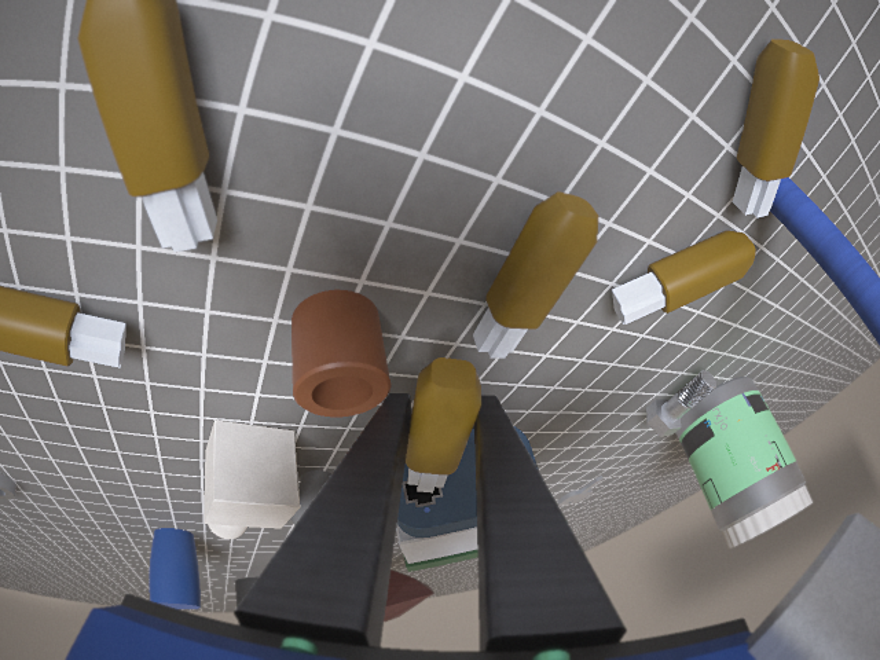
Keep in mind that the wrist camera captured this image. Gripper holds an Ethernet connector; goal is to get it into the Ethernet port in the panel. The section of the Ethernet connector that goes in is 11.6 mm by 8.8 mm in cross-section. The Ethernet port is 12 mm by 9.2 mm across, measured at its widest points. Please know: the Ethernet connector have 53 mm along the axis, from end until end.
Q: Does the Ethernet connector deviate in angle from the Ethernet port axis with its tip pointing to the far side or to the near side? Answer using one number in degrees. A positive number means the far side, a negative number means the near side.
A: -6.5

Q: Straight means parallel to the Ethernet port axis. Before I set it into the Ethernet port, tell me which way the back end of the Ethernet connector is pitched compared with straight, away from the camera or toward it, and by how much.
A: Away from the camera by 6.5°

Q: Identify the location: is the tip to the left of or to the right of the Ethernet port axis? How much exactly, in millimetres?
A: Right, 1.7 mm

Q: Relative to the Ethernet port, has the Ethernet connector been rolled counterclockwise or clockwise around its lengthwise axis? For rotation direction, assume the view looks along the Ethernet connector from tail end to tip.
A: Clockwise

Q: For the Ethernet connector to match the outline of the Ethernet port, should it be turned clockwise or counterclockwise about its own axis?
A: Counterclockwise

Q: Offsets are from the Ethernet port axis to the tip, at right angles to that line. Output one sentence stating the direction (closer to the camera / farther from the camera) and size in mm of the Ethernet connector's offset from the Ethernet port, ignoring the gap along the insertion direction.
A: The Ethernet connector is 3.8 mm closer to the camera.

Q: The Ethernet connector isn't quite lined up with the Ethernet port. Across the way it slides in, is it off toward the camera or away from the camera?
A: toward

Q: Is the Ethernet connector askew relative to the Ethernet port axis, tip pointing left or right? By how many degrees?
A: Left, 10.4°

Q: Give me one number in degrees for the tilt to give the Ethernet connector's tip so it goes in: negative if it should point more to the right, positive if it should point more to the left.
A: -10.4°
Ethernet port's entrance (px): [422, 489]
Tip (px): [425, 477]
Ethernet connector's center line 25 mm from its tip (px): [436, 436]
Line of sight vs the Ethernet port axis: 18.8°
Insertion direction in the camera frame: [0.01, 0.61, 0.79]
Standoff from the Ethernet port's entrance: 22.9 mm
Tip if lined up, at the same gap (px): [419, 467]
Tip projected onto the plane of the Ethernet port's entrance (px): [428, 498]
